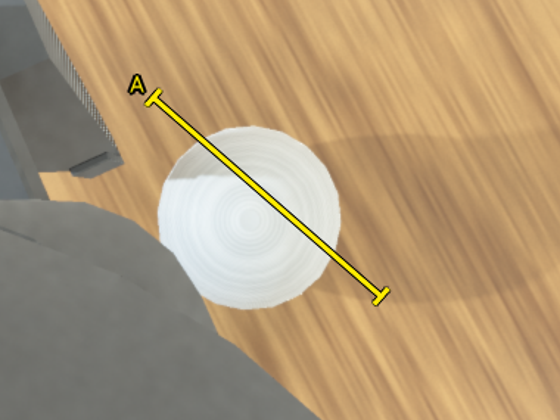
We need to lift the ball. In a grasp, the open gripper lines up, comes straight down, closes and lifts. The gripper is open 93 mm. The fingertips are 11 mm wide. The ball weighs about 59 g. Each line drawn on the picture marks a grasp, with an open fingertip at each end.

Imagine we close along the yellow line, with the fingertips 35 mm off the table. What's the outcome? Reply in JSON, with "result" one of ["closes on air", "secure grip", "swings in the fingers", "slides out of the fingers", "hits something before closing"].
{"result": "secure grip"}
